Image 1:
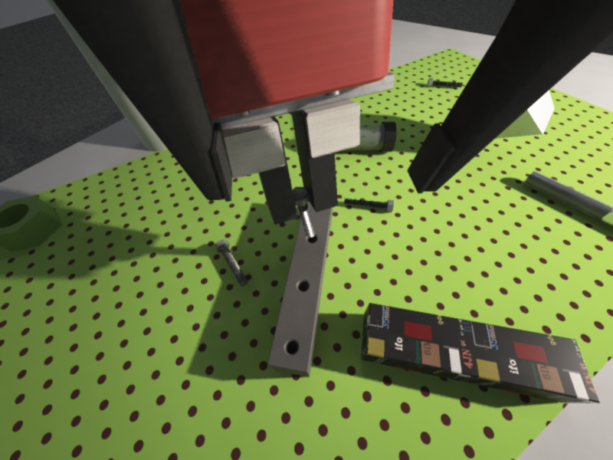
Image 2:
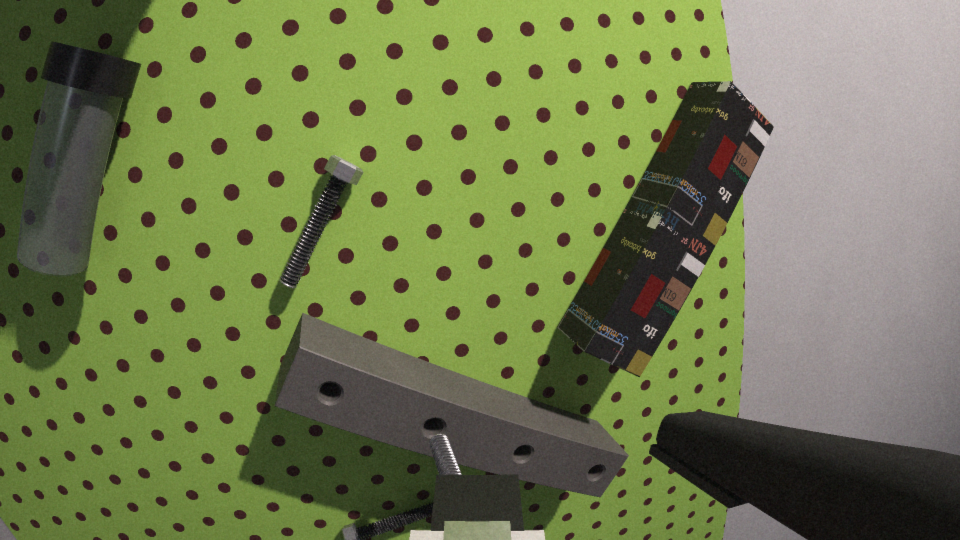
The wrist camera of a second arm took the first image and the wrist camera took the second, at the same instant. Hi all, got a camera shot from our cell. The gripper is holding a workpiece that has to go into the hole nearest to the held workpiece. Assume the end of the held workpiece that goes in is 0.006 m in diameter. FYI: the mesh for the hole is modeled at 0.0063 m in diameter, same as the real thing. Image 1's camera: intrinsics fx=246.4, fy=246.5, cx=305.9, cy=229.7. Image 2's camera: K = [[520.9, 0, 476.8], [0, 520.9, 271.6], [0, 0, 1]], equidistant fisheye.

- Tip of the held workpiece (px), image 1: [310, 234]
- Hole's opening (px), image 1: [311, 238]
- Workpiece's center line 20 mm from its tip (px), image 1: [305, 216]
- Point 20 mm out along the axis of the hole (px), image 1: [310, 220]
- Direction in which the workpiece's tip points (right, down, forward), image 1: [0.16, 0.53, 0.83]
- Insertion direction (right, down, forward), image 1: [0.05, 0.57, 0.82]
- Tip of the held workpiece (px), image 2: [438, 440]
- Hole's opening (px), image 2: [434, 428]
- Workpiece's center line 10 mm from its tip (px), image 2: [446, 463]
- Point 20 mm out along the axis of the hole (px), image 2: [449, 467]
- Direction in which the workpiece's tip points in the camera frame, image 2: [-0.28, -0.39, 0.88]
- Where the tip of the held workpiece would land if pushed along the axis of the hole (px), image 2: [434, 430]
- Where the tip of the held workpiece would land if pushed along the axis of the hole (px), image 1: [310, 238]
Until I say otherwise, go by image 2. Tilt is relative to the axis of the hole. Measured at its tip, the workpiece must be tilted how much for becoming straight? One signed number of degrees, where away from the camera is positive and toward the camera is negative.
+7°
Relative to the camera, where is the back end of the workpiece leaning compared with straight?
Away from the camera
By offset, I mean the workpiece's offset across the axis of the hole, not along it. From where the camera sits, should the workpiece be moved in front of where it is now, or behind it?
in front
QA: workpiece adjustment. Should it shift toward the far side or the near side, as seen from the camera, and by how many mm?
Near side, 0.8 mm
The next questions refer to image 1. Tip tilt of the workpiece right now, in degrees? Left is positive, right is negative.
-7°
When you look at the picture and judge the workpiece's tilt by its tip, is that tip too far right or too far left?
The tip is too far right.
